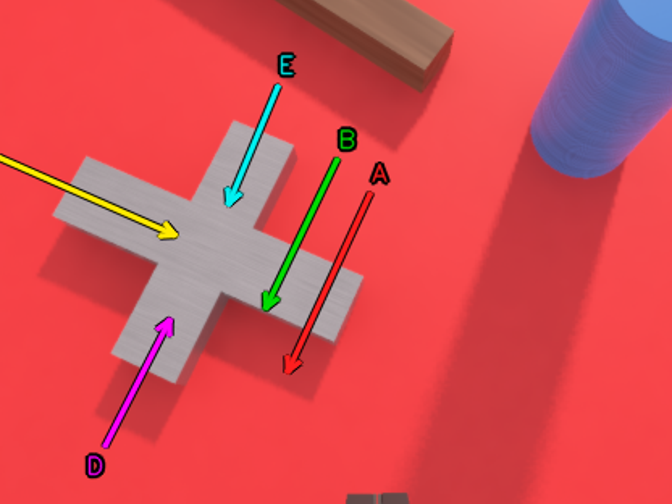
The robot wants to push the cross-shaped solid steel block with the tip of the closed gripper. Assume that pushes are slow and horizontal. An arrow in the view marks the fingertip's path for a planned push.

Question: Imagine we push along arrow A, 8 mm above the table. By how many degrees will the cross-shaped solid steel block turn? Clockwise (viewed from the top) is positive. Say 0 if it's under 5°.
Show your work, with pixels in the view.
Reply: The push goes from (370, 193) to (287, 371).
In the view, it goes mostly down.
The center of mass is at (210, 250).
The push's line passes right of the center of mass.
Pushing down, right of the center of mass, turns it clockwise.
Answer: 42
